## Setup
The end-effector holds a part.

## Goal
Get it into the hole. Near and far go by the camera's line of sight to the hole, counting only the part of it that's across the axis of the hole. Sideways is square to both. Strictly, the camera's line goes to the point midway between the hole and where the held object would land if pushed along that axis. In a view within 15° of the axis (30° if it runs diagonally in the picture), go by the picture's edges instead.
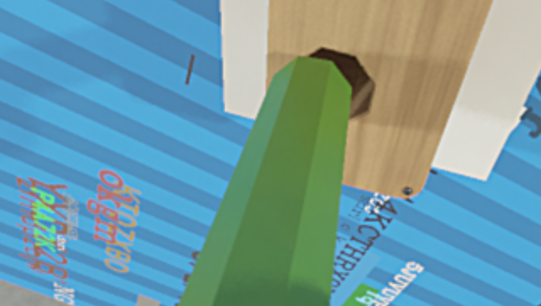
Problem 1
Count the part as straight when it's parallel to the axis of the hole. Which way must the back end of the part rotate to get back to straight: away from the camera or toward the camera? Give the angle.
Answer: Away from the camera, 13°

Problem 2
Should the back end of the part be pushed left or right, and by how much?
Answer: Left, 4°

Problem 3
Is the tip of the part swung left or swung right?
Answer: It's swung left.

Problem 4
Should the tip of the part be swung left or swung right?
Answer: It should be swung right.

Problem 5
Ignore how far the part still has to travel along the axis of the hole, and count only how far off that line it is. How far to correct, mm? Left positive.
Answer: -5.5 mm

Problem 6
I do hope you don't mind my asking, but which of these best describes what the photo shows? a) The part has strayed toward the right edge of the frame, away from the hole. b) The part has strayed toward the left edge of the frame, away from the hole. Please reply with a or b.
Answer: b

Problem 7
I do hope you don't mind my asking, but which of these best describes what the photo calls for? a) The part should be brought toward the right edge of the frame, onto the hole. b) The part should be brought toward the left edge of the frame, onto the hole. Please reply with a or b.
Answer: a
